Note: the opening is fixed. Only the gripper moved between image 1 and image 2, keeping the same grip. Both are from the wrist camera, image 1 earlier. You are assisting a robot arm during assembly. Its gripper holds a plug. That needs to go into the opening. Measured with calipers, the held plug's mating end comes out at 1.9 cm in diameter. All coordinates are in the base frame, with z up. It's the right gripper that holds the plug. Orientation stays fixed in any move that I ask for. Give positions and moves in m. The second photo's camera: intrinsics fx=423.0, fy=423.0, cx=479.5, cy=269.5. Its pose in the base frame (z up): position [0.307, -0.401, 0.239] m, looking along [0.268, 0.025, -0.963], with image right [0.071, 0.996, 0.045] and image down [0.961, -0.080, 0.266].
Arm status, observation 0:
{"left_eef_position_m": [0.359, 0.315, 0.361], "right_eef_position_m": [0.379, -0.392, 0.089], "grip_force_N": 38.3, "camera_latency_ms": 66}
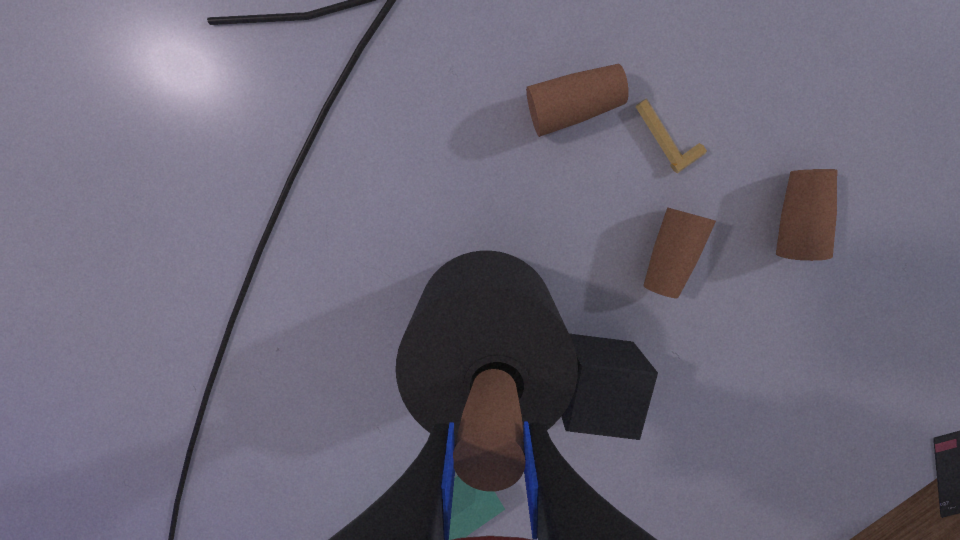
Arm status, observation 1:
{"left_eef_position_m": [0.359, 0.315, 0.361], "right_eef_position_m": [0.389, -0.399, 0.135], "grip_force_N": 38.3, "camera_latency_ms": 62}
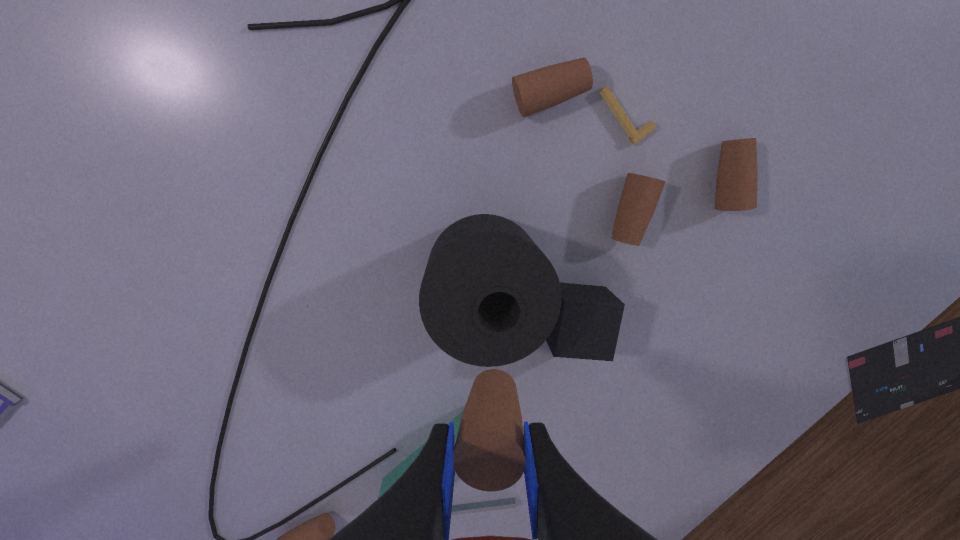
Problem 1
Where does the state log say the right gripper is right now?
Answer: [0.389, -0.399, 0.135]
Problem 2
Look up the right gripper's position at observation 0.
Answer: [0.379, -0.392, 0.089]
